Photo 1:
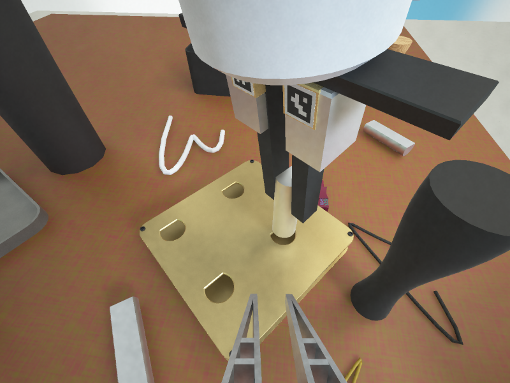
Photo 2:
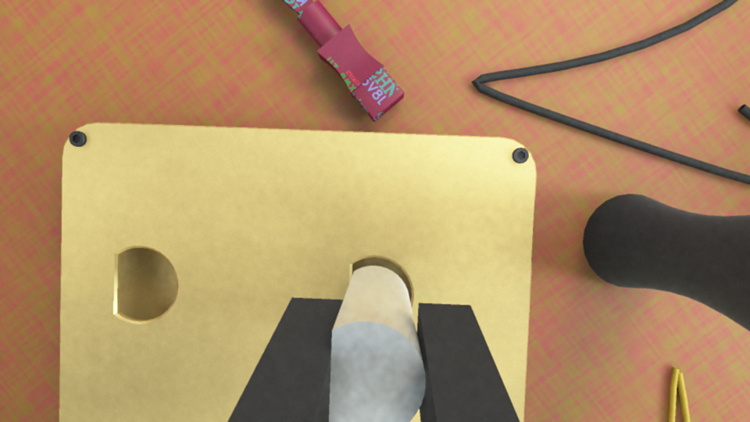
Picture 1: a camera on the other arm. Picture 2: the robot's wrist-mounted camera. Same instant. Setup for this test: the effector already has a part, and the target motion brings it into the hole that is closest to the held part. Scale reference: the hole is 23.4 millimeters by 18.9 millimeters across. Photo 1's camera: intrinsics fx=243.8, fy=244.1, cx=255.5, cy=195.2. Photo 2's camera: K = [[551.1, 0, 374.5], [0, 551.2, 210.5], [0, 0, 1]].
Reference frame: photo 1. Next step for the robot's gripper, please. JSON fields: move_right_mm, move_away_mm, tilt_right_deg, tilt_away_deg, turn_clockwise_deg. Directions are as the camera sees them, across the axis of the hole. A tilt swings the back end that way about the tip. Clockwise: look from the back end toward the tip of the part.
{"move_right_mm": 0.0, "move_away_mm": 0.0, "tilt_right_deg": 0, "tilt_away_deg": 0, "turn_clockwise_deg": 0}
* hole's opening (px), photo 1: [282, 233]
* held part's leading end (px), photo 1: [283, 227]
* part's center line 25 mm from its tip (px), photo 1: [285, 210]
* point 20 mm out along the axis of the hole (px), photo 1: [284, 220]
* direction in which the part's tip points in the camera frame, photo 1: [0.01, 0.65, 0.76]
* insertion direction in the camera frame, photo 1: [0.01, 0.65, 0.76]
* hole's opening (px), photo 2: [374, 294]
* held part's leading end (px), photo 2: [373, 301]
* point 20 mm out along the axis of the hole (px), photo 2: [372, 309]
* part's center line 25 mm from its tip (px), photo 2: [371, 322]
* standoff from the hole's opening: 9.5 mm
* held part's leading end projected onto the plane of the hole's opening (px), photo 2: [374, 294]
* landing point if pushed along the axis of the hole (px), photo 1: [282, 233]

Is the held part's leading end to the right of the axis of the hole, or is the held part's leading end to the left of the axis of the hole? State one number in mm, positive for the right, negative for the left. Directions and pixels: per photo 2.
0.0
